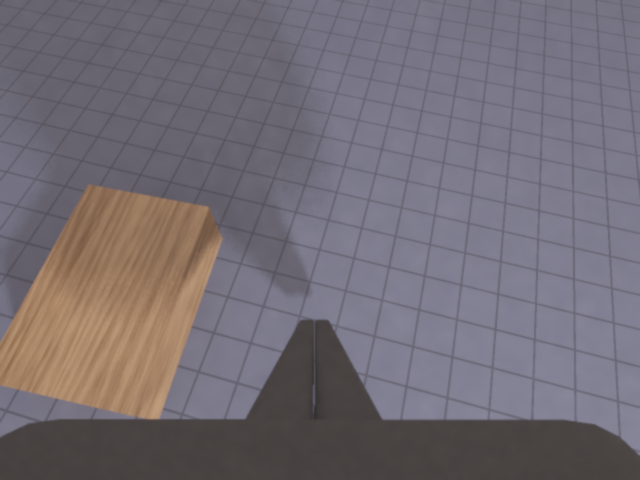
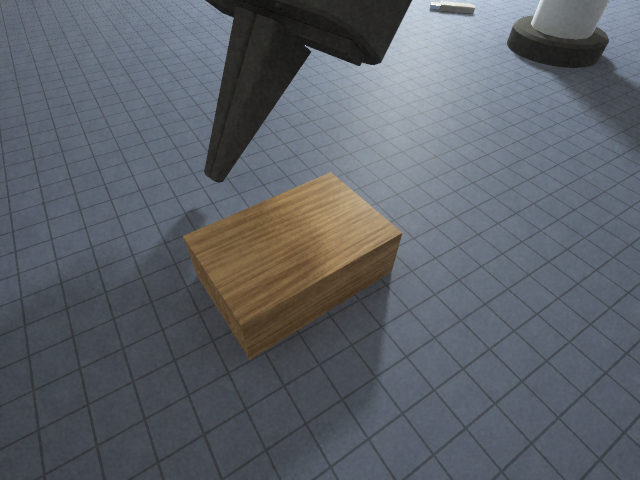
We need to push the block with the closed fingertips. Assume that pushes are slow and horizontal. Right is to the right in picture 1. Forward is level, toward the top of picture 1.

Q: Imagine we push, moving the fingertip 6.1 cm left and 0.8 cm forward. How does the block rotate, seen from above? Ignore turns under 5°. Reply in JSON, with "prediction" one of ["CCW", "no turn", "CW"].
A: {"prediction": "no turn"}

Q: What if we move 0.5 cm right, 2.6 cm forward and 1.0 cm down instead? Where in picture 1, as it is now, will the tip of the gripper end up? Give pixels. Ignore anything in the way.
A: [325, 274]

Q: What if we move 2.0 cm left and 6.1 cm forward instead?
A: [272, 194]
